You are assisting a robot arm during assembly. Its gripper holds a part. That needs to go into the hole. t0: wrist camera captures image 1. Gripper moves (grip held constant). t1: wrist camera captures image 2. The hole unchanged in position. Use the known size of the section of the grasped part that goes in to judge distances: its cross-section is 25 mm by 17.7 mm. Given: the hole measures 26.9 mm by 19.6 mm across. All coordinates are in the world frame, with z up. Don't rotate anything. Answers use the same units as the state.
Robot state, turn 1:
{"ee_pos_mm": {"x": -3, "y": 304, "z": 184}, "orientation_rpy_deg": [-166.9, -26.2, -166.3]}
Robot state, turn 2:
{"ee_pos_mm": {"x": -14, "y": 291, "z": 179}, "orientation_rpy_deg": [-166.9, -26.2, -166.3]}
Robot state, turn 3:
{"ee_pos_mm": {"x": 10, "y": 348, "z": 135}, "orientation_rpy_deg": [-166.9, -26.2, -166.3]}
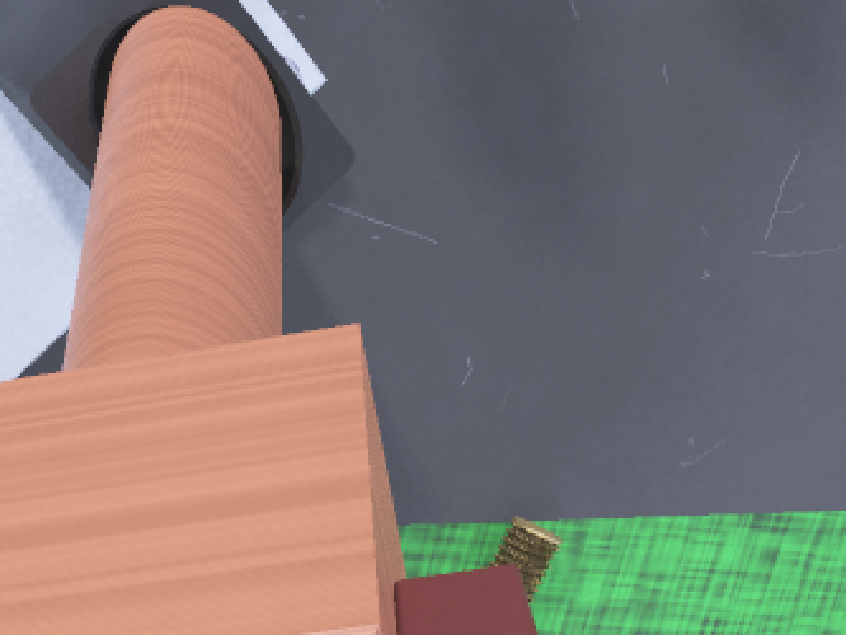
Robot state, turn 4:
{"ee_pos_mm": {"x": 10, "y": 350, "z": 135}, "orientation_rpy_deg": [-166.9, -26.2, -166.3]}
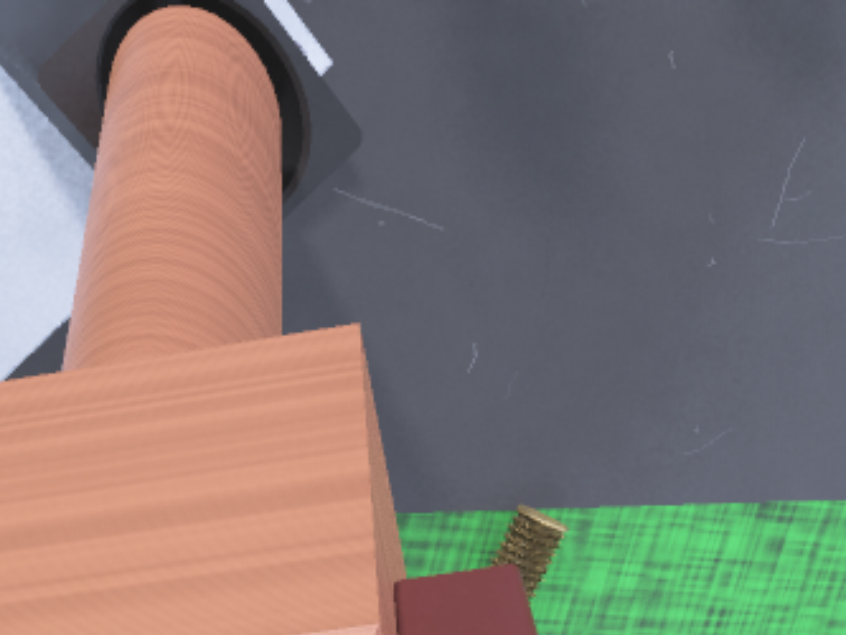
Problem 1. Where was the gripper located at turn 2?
{"x": -14, "y": 291, "z": 179}

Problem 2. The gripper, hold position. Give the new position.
{"x": 10, "y": 350, "z": 135}
